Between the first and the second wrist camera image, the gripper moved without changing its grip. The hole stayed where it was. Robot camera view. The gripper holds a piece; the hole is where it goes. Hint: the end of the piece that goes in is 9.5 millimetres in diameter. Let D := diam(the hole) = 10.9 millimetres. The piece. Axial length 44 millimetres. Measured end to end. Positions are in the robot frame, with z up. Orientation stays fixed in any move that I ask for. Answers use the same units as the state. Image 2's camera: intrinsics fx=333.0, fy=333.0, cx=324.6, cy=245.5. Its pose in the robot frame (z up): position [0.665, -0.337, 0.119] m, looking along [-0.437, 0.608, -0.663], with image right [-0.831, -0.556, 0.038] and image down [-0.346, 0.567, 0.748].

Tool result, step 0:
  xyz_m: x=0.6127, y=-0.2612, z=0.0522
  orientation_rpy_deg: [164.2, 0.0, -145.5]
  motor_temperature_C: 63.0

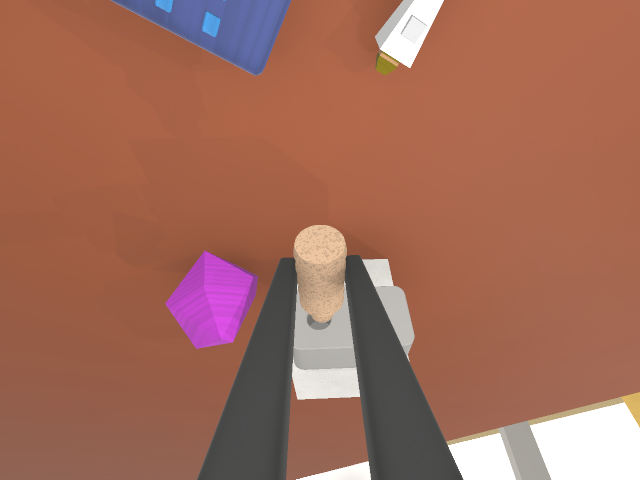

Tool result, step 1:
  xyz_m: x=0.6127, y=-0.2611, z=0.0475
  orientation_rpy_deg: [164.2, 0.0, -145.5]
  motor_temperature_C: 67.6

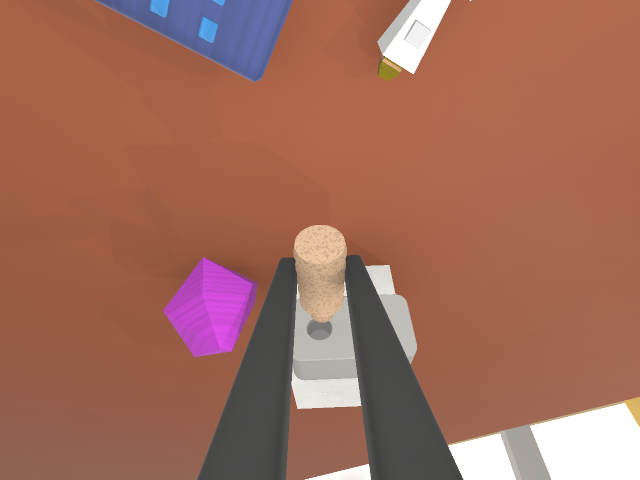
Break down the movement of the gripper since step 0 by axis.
x=0.0000, y=0.0001, z=-0.0047
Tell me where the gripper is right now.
x=0.6127, y=-0.2611, z=0.0475
